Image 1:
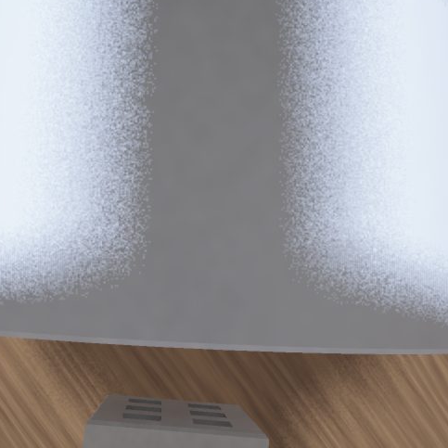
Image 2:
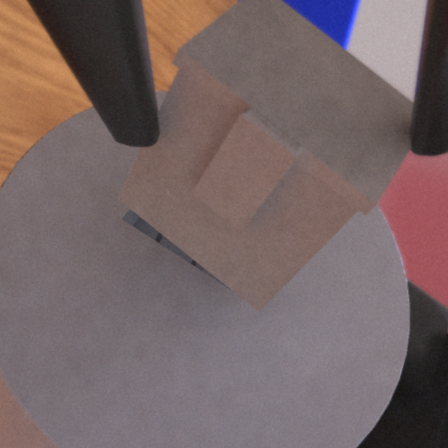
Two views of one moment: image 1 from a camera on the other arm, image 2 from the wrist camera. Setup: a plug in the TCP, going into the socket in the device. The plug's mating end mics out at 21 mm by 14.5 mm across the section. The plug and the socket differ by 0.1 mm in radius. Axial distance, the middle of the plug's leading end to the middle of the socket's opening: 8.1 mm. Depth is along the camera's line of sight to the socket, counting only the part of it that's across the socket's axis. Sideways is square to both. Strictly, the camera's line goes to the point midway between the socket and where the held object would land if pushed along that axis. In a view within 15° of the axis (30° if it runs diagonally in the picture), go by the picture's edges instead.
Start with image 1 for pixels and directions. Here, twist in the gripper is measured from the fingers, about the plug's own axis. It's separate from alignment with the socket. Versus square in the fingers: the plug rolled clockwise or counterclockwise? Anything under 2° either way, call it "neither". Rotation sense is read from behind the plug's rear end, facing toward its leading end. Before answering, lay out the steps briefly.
Across its leading end, its midline runs from (97, 404) to (252, 417)
Square in the fingers, that would run from (109, 401) to (248, 421)
So it's rolled about 27° clockwise
Final answer: clockwise

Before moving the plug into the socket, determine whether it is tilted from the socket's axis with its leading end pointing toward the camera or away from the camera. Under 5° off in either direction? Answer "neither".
neither

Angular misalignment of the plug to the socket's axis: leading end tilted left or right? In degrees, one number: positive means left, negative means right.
-2

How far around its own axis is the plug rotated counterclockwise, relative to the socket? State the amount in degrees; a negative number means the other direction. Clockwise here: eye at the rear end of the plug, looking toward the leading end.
-5

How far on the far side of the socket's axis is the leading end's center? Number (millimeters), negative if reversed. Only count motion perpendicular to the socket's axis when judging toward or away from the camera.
-0.4

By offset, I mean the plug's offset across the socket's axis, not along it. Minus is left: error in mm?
4.3 mm

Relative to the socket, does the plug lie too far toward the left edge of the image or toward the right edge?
It lies too far toward the right edge.
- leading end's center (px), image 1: (175, 411)
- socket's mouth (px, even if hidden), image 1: (136, 318)
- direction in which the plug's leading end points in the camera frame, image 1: [0.08, -0.95, 0.29]
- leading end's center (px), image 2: (220, 216)
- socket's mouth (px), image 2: (218, 223)
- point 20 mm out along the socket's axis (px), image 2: (267, 139)
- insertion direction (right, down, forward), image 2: [-0.37, 0.59, 0.72]
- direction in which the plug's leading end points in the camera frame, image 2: [-0.43, 0.58, 0.69]
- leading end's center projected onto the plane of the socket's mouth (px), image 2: (203, 246)
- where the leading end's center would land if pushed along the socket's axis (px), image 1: (181, 320)

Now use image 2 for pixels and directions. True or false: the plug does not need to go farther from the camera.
False

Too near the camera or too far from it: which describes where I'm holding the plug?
Too near the camera.
